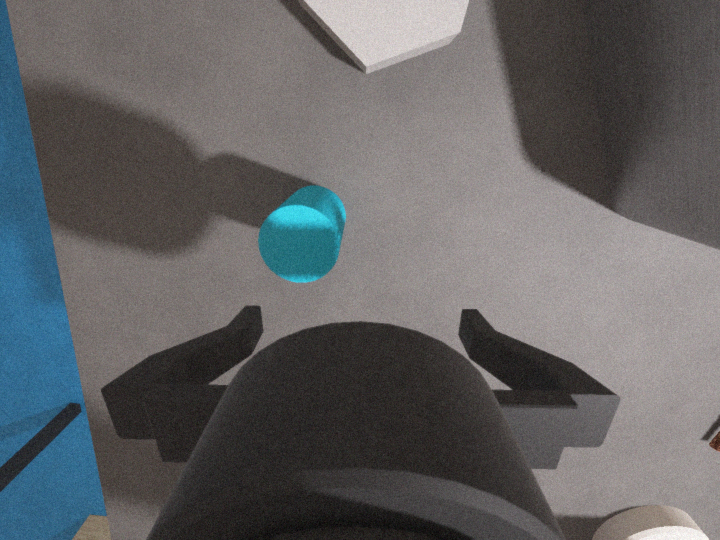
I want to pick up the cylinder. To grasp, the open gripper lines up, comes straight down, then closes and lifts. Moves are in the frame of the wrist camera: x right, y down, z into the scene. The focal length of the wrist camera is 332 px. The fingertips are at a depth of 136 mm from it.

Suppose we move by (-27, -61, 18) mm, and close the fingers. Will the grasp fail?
Yes.

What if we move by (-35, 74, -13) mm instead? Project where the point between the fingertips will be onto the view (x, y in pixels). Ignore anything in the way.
(266, 525)

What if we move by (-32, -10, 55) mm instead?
(304, 288)

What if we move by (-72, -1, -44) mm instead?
(101, 340)

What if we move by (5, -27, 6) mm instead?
(372, 256)

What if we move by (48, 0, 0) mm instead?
(478, 321)

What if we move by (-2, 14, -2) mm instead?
(356, 355)

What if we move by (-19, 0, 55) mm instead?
(327, 306)
